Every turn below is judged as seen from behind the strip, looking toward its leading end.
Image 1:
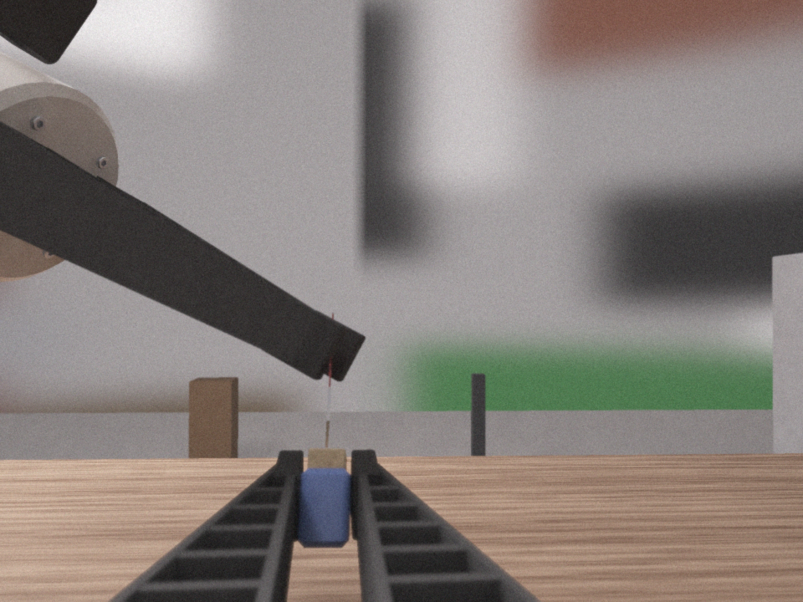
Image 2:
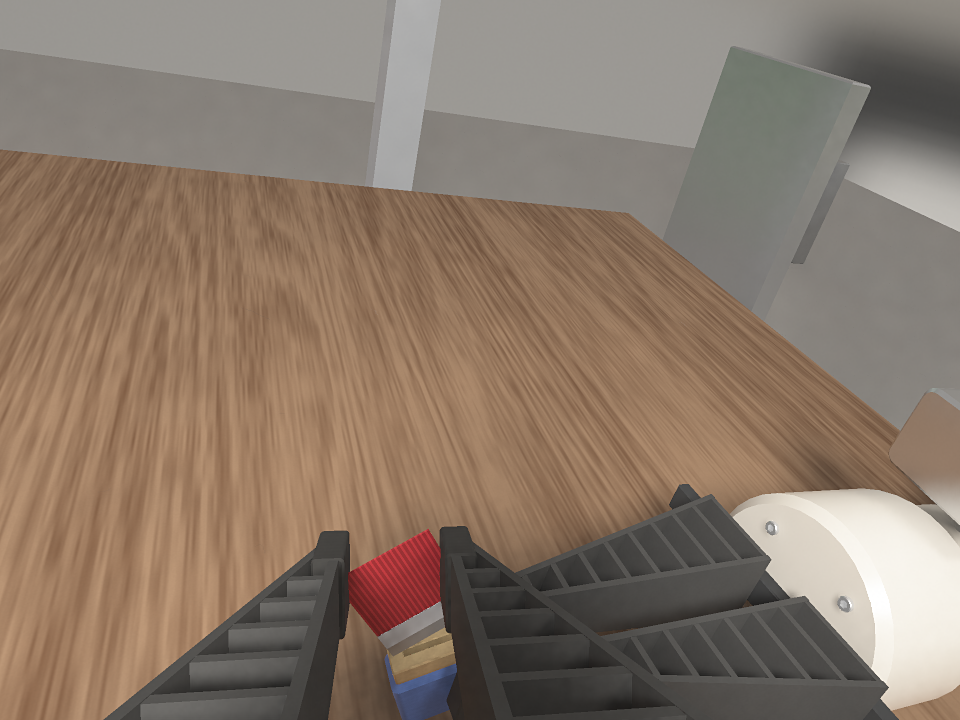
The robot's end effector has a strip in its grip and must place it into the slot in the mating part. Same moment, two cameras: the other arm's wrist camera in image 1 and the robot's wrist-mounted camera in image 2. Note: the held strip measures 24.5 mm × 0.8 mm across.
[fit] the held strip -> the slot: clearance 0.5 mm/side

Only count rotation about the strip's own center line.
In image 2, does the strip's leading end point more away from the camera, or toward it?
Away

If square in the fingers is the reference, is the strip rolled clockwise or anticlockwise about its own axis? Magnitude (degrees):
16° anticlockwise

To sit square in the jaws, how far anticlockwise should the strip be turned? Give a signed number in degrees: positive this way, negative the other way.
-16
